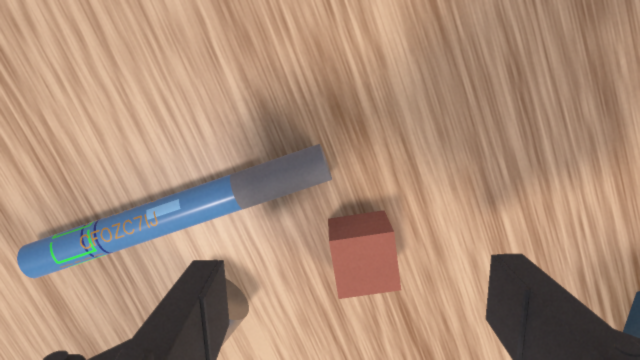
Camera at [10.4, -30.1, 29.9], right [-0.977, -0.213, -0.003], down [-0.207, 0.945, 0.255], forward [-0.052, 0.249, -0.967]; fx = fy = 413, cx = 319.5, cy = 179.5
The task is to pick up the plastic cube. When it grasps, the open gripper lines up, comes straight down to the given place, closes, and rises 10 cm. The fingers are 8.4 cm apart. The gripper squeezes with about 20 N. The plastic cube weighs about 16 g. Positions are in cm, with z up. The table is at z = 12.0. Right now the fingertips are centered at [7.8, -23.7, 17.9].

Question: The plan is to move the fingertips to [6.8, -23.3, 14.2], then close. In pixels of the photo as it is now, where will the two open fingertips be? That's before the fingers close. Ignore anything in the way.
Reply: [269, 258] and [472, 254]

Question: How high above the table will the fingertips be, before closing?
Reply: 2.2 cm

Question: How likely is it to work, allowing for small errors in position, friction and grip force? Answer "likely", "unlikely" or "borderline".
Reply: likely

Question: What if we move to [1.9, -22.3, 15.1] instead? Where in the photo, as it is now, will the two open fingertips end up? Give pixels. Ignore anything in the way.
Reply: [381, 314] and [590, 310]

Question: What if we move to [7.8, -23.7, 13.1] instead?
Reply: [251, 235] and [444, 231]

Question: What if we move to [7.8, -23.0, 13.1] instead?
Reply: [248, 248] and [440, 244]
